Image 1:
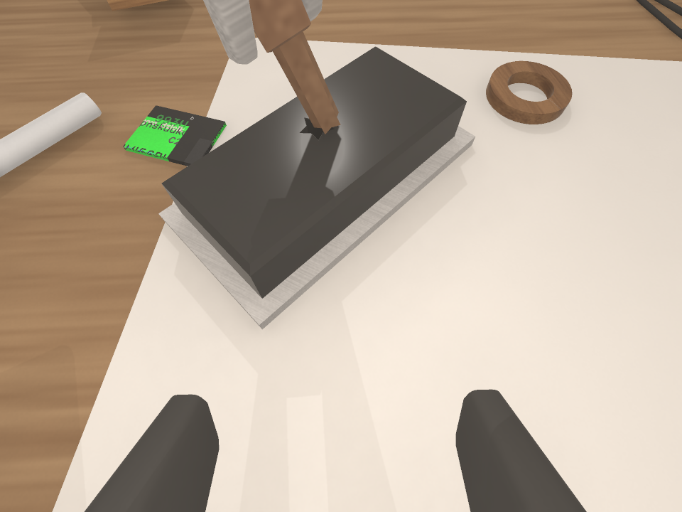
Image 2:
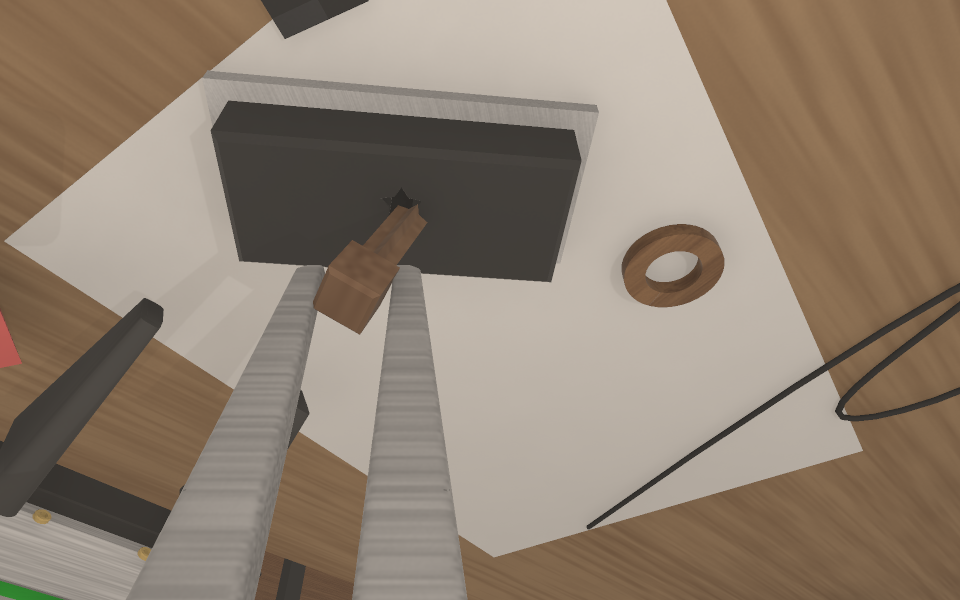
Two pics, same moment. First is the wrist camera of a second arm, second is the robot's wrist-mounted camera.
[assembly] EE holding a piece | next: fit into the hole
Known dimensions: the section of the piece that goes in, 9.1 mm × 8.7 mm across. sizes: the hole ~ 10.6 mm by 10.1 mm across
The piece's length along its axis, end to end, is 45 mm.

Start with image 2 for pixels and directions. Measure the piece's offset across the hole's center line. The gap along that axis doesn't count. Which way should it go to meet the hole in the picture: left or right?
Left
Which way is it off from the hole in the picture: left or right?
Right
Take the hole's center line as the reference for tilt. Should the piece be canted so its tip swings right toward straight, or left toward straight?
Left
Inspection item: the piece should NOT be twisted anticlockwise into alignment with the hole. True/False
False
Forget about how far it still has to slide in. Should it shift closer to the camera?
Yes
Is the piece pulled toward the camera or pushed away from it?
pushed
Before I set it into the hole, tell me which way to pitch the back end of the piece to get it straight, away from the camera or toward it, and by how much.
Away from the camera by 11°
